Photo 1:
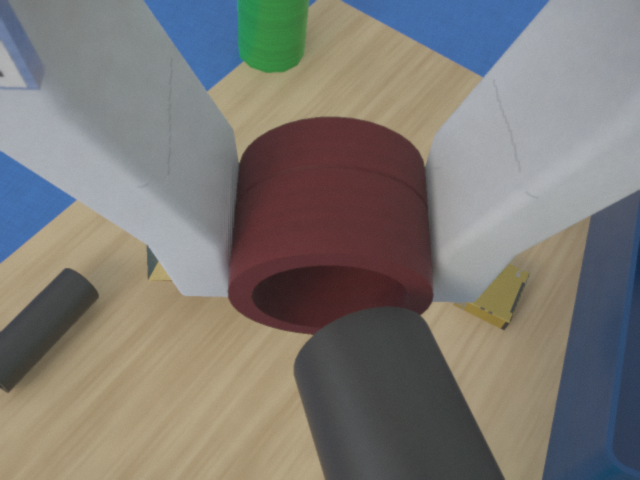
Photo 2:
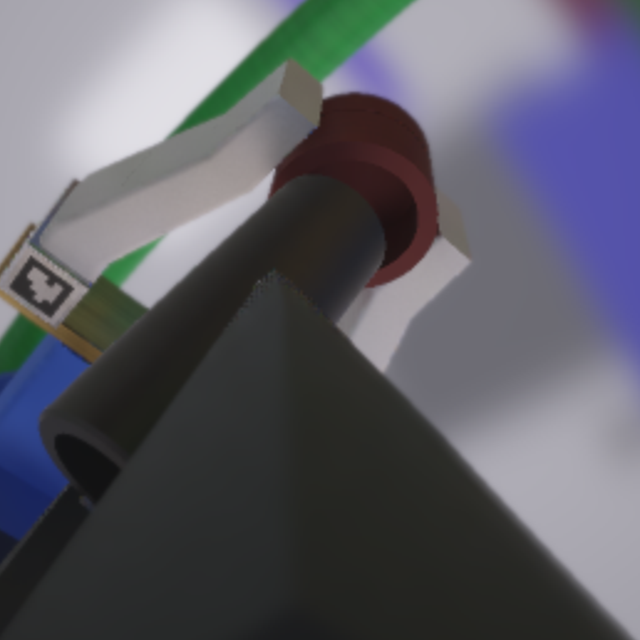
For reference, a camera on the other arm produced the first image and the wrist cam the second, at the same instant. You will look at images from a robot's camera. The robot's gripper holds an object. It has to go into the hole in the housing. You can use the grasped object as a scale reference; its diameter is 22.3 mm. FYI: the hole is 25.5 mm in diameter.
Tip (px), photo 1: [362, 355]
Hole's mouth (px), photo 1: [330, 299]
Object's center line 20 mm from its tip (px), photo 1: [409, 472]
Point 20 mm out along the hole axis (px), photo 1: [328, 424]
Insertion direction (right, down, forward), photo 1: [0.02, -0.88, 0.47]
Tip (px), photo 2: [327, 231]
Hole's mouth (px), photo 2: [351, 219]
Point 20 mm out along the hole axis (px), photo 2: [347, 283]
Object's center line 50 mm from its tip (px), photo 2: [151, 425]
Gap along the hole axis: 9.3 mm
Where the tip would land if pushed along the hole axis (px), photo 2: [330, 204]
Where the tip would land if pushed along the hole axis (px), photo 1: [362, 300]

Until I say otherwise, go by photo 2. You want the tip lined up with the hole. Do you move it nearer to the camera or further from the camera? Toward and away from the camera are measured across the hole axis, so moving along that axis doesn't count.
Further

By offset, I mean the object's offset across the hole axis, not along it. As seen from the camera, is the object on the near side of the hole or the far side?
near

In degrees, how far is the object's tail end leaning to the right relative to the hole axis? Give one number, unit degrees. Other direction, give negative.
-24

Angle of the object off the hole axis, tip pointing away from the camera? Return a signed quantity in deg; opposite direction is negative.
-4

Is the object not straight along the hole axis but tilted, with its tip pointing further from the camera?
No
